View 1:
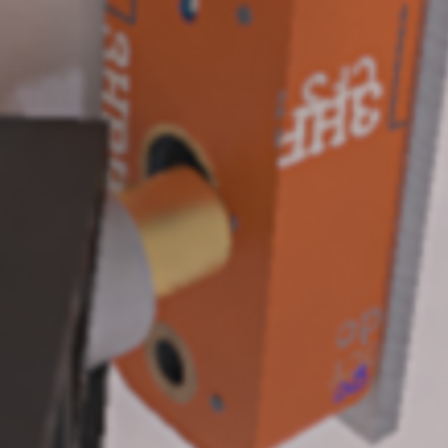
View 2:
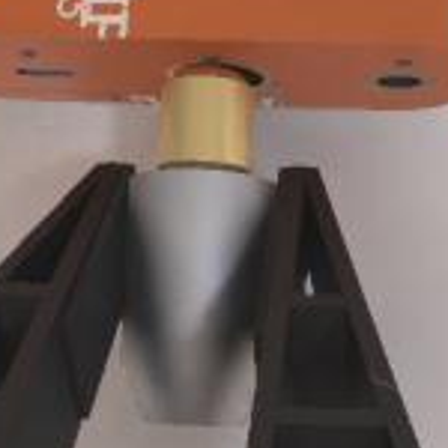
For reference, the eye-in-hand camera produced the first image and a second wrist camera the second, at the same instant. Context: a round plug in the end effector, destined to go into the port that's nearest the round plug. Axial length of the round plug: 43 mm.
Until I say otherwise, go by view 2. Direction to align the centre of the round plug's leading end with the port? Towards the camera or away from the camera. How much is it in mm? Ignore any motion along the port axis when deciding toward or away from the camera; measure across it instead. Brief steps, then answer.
View 2: tip at (208, 76), port at (218, 77)
View 1: tip at (206, 215), port at (179, 185)
Let g be the gap along the axis, d the offset away from view 2's camera, and s the offset to the right in view 2
s ≈ -1.3 mm
In view 2 it looks -0.1 mm out along the axis: 0.96 g + 0.29 d = -0.1
In view 1 it looks 4.0 mm across the axis (down is positive): -0.7 d + 0.71 s = 4.0
Solving: g = 2.0 mm, d = -7.0 mm
Answer: Away, 7.0 mm
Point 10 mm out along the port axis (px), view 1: (105, 214)
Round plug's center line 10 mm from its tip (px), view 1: (130, 246)
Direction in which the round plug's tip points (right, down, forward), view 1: [0.75, -0.23, 0.62]
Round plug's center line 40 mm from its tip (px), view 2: (195, 396)
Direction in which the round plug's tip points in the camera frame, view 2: [0.01, -0.95, 0.33]
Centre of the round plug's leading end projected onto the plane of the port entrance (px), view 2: (209, 61)
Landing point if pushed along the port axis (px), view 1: (220, 210)
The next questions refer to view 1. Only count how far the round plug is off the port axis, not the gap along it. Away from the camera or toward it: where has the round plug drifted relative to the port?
Toward it
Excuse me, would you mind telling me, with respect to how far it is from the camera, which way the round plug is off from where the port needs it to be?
Too near the camera
